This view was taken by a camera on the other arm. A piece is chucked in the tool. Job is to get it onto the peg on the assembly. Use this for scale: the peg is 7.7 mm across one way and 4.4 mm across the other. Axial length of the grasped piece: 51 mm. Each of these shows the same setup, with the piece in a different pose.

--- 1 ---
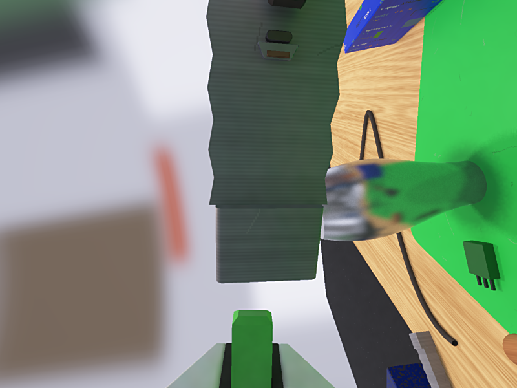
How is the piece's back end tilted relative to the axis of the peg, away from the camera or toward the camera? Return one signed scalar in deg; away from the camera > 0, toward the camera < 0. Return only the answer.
-9.2
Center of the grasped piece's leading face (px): (262, 261)
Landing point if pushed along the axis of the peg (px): (261, 312)

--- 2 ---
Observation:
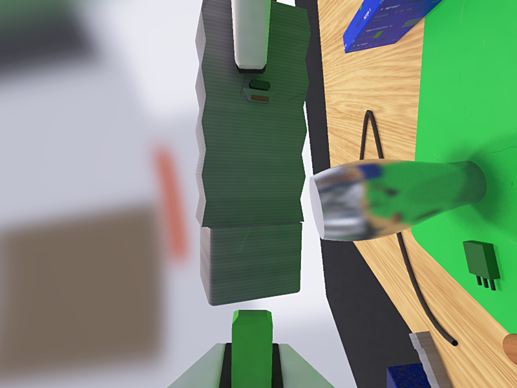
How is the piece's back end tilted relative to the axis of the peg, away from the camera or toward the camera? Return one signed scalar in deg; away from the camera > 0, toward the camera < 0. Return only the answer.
1.2
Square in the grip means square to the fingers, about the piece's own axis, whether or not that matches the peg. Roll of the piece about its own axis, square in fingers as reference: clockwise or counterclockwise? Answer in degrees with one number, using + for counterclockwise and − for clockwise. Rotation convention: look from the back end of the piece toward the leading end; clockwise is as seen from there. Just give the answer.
18.8
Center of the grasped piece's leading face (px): (247, 283)
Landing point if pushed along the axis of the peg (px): (246, 308)

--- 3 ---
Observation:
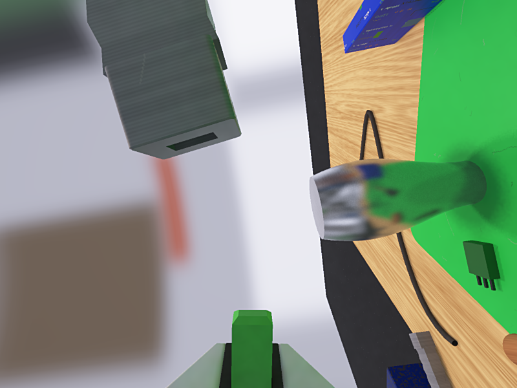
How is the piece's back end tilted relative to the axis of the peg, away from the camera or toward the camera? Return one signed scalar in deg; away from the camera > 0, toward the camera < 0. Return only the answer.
7.5
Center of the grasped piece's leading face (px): (193, 142)
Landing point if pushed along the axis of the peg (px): (194, 315)

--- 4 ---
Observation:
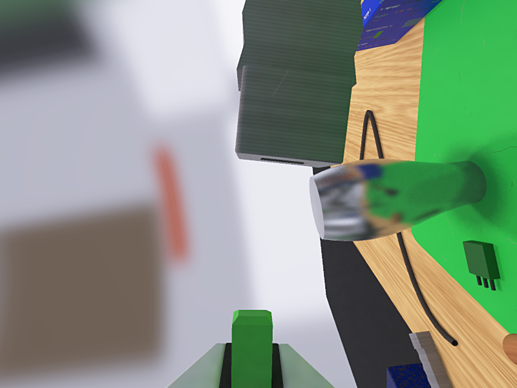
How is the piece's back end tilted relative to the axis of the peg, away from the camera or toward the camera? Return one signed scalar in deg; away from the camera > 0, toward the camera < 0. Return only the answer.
2.9
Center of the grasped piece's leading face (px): (283, 161)
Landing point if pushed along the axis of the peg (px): (279, 316)

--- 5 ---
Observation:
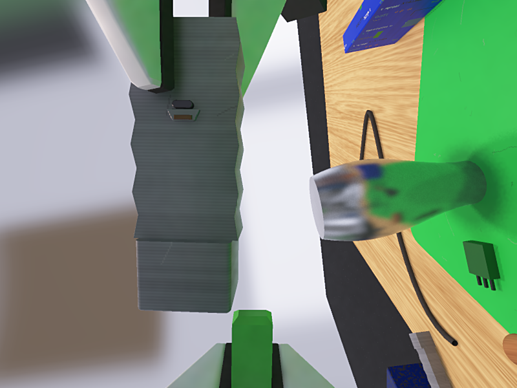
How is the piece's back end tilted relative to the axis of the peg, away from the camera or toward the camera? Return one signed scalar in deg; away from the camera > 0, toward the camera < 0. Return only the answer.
0.0
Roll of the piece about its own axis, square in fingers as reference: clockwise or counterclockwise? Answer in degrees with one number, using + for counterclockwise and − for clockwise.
28.0
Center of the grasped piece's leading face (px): (193, 293)
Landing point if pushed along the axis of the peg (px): (193, 303)
